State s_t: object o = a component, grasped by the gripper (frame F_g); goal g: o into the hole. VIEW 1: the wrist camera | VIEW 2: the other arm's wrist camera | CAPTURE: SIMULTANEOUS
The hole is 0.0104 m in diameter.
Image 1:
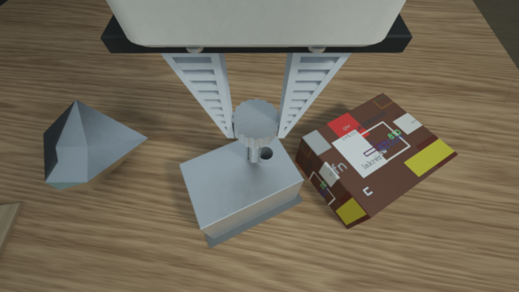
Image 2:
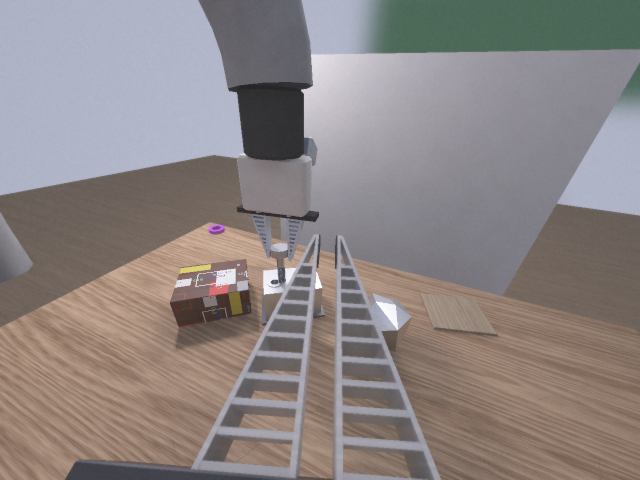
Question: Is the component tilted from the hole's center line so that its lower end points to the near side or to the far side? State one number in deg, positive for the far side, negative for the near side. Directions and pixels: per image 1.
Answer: 5
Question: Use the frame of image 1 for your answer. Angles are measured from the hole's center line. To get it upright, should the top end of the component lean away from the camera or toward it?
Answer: away
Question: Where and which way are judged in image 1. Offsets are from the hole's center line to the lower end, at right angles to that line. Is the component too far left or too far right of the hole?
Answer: left
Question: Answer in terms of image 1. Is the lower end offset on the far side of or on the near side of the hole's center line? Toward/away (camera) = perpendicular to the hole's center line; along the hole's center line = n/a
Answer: Near side
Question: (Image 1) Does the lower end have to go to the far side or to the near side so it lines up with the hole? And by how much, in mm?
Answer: Far side, 2.7 mm
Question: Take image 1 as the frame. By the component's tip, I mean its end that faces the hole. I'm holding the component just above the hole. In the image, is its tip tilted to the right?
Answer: No
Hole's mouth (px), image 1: [265, 153]
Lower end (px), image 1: [253, 156]
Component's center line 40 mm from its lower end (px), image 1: [255, 127]
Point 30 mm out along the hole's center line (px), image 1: [266, 129]
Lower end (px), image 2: [282, 281]
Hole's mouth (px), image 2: [274, 281]
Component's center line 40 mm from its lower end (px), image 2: [280, 253]
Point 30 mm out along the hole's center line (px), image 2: [273, 262]
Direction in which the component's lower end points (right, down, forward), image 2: [-0.01, 0.91, 0.41]
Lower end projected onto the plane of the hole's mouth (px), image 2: [282, 281]
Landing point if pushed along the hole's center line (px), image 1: [253, 156]
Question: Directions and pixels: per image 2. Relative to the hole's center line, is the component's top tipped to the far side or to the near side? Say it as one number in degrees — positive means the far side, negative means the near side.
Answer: 6
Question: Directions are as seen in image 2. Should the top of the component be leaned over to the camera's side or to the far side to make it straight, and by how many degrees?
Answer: To the camera's side, 6 degrees.
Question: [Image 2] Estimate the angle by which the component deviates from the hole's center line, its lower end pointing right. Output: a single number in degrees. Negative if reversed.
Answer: 1
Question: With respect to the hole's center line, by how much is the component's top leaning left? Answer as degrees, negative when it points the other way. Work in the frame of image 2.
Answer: 1
